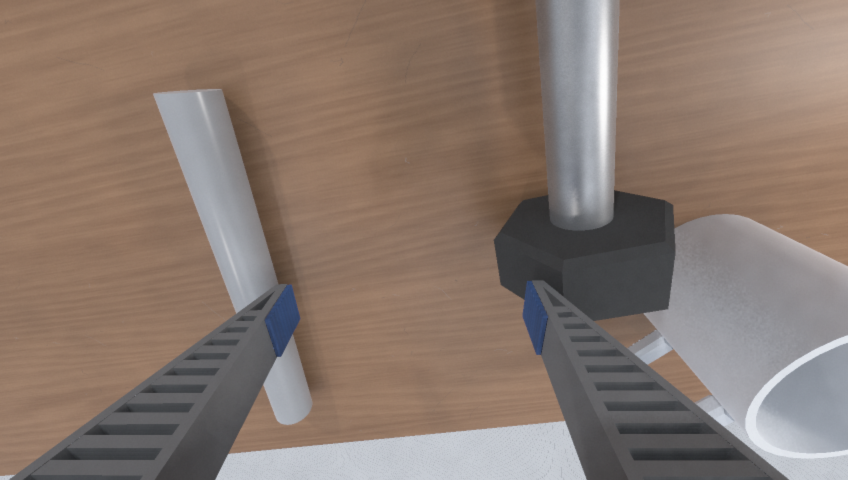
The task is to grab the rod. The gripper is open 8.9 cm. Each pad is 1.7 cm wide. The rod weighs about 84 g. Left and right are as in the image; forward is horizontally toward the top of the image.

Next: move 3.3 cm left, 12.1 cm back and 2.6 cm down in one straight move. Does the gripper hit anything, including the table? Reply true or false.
false

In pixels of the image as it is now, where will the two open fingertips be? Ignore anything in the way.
(293, 428) and (433, 428)

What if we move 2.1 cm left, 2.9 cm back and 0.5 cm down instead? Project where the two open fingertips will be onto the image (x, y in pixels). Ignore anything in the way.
(266, 346) and (465, 345)

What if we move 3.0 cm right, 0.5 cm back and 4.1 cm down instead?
(386, 259) and (563, 256)

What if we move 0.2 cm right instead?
(302, 301) and (530, 298)

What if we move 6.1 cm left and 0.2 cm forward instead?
(141, 295) and (366, 292)

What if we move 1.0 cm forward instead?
(291, 280) and (528, 277)

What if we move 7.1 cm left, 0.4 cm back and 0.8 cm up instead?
(106, 320) and (337, 317)

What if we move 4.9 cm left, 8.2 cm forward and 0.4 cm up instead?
(57, 67) and (383, 55)
